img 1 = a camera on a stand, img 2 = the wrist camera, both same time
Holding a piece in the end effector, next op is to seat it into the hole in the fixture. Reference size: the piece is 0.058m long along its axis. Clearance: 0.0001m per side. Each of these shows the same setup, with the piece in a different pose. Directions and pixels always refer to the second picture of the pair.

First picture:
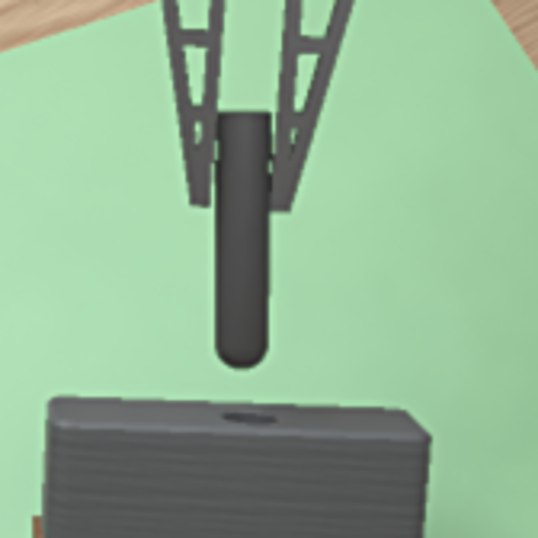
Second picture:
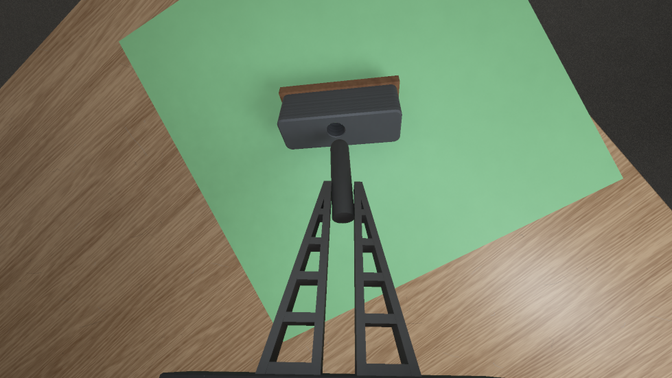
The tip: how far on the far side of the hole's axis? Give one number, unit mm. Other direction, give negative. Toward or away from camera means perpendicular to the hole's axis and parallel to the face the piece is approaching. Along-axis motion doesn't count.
1.0

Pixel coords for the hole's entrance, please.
(335, 130)

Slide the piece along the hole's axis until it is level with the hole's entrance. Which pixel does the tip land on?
(339, 131)

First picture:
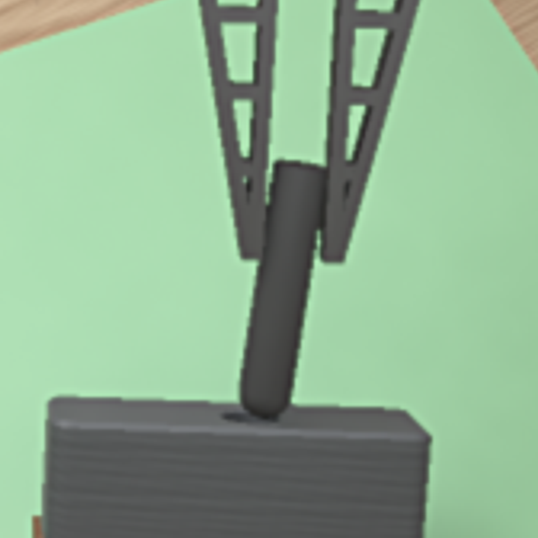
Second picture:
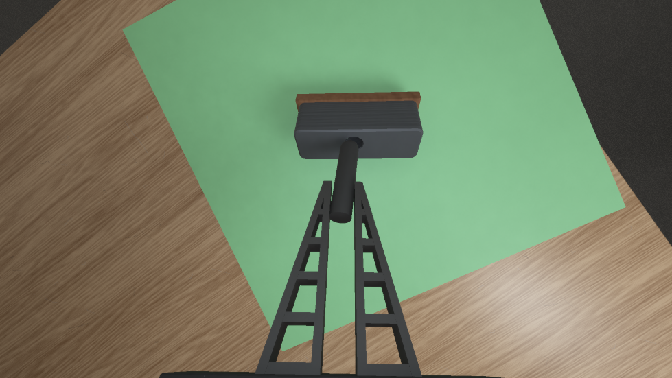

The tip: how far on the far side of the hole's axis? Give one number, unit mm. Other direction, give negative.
-1.0

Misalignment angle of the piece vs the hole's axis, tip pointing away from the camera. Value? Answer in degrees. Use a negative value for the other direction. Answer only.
2.0

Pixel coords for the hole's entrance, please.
(353, 143)

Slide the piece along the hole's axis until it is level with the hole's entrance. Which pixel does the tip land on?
(350, 142)
